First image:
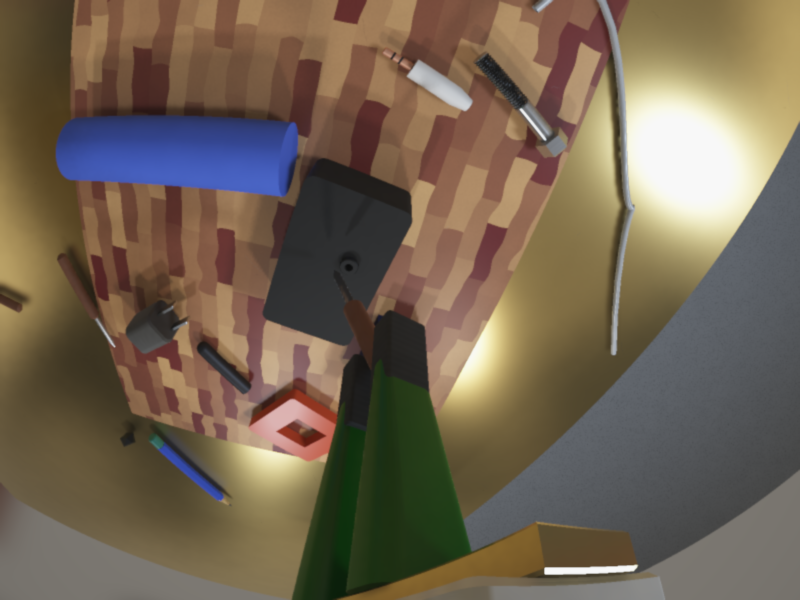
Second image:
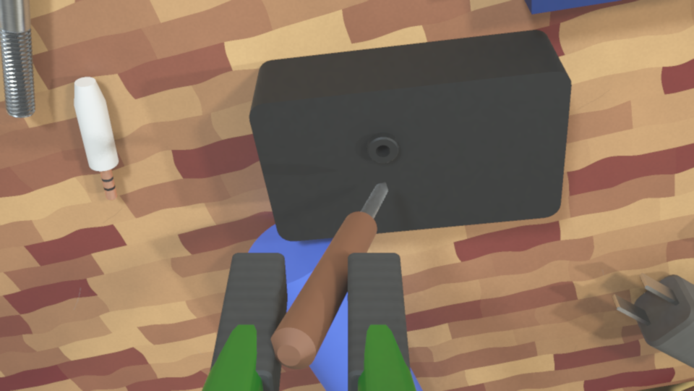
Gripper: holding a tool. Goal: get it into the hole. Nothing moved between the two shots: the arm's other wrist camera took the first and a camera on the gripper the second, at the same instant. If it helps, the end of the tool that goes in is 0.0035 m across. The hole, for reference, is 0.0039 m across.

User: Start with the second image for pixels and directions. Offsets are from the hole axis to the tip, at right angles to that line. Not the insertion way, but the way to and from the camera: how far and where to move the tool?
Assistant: 5.9 mm closer to the camera

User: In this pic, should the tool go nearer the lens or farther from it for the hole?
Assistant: Nearer

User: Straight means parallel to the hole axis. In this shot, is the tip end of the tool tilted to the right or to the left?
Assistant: It's tilted to the right.

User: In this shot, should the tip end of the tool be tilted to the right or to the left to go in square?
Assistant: It should be tilted to the left.

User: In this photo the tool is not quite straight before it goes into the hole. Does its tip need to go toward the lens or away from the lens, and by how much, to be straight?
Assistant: Toward the lens, 18°

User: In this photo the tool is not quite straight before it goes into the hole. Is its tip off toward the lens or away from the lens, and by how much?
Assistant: Away from the lens, 18°

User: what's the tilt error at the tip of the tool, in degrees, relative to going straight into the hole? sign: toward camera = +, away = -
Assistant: -18°
